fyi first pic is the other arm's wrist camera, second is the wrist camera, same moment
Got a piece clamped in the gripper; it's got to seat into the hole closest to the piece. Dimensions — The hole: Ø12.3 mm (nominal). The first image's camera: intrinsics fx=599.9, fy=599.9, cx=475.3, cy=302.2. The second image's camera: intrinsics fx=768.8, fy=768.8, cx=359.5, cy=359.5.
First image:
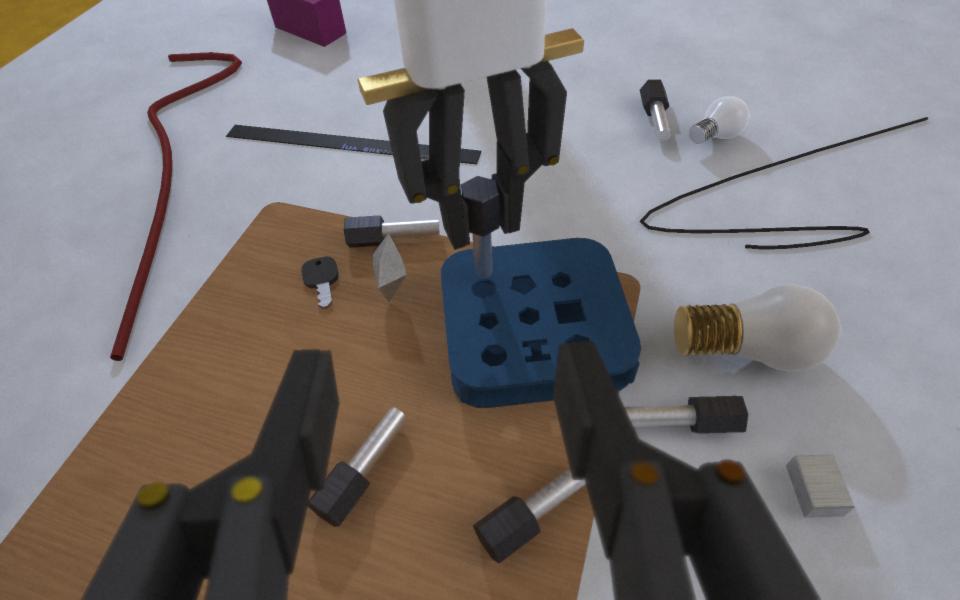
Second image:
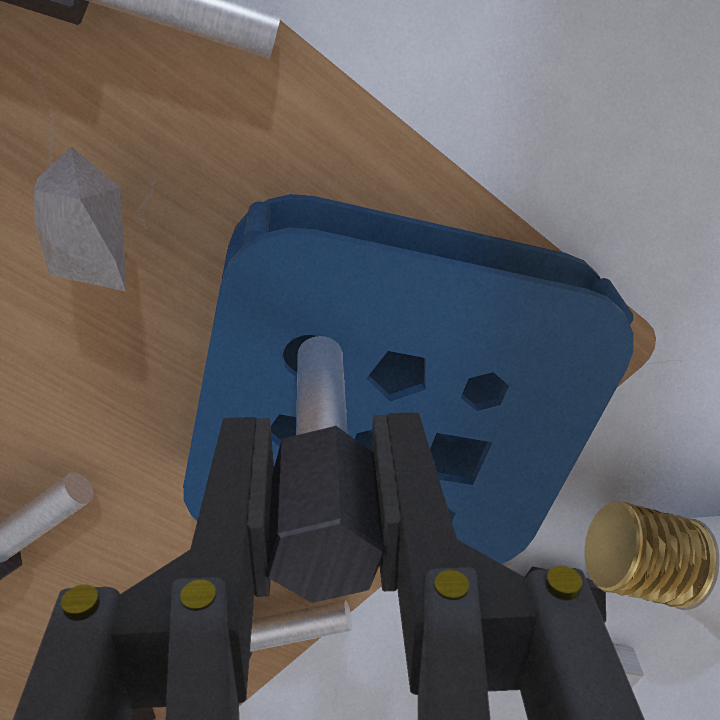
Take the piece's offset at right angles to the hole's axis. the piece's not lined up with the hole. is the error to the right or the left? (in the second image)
to the right
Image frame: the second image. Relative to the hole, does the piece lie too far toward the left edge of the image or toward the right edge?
It lies too far toward the right edge.
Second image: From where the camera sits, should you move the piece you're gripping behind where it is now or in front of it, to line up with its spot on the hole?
Behind
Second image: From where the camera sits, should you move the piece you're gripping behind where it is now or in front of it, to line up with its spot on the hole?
Behind
